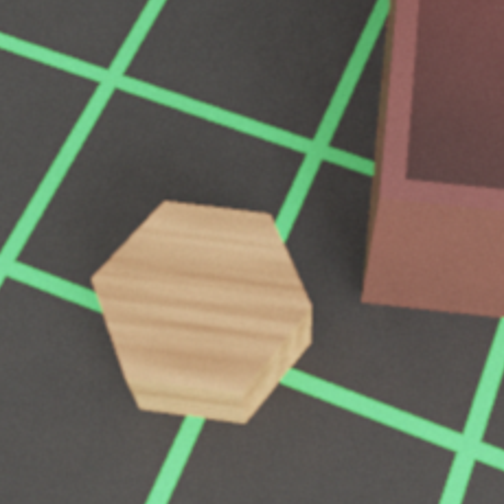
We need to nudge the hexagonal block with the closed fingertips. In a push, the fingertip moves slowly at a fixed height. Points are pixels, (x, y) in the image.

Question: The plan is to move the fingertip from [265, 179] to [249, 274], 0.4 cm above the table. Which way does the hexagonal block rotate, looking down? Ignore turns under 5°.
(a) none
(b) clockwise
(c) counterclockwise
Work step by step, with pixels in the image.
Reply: In the image, it goes mostly down.
The center of mass is at [204, 312]. Projected to the push's height, it's at [206, 322].
The push's line passes right of the center of mass.
Pushing down, right of the center of mass, turns it clockwise.
Answer: b
